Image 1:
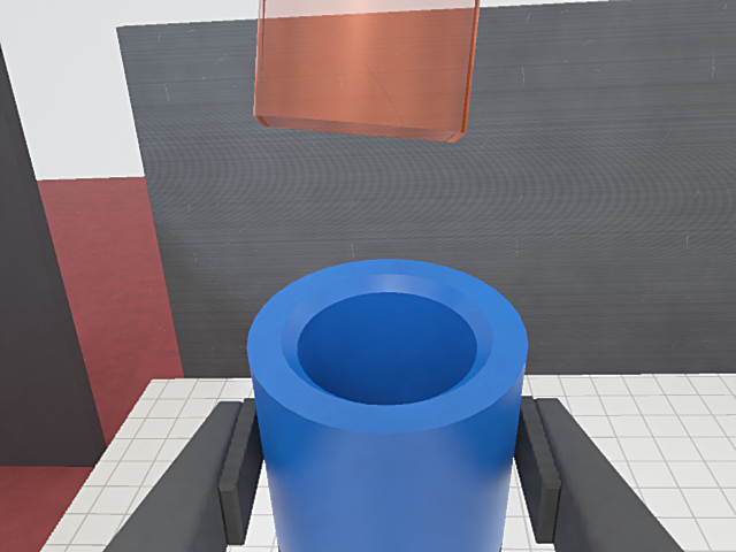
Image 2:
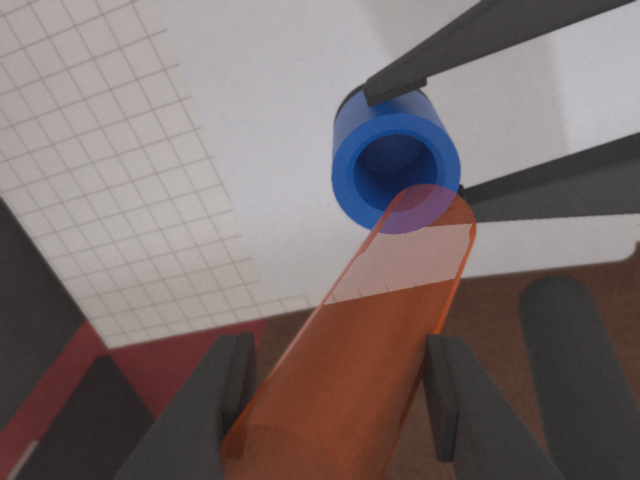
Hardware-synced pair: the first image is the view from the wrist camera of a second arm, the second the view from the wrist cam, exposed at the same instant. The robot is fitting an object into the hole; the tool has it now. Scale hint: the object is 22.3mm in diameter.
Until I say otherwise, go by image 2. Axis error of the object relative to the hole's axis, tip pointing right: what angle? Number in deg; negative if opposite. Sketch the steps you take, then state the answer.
Tip at [431, 223]
50 mm back along its center line: [363, 351]
If it were straight, that would be at [472, 355]
The difference has a component of 105.4 px left
At about 5.81 px/mm, that's 105.4 / 5.81 = 18.1 mm
Its tail end leans asin(18.1 / 50) = 21° that way, so its tip points right
Final answer: +21
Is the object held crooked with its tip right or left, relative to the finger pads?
Right
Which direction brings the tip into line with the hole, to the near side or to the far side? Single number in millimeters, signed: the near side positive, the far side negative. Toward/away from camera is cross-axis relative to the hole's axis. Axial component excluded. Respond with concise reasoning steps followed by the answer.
Image 2: tip at [431, 223], hole at [395, 177]
Image 1: tip at [359, 134], hole at [386, 330]
Let g be the gap along the axis, d the offset away from image 2's camera, and s the offset to the right in image 2
s ≈ 5.8 mm
In image 2 it looks 13.3 mm out along the axis: 0.38 g + 0.92 d - 0.04 s = 13.3
In image 1 it looks 20.7 mm out along the axis: 0.79 g + 0.05 d - 0.61 s = 20.7
Solving: g = 30.5 mm, d = 2.1 mm
Final answer: +2.1
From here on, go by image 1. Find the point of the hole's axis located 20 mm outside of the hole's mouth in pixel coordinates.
[384, 199]
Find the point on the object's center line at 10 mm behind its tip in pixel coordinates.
[367, 36]
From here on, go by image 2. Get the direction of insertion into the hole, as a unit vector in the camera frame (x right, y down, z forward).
[0.03, -0.45, 0.89]
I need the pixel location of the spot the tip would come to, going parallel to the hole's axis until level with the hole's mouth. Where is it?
[416, 177]
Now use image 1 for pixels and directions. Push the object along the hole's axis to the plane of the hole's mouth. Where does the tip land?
[367, 357]
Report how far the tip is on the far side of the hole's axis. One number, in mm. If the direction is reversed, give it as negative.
-5.6
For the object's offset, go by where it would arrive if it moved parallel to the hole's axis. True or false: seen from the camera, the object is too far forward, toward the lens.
True
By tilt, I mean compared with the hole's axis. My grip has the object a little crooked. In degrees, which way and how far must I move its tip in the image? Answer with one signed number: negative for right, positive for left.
-6°
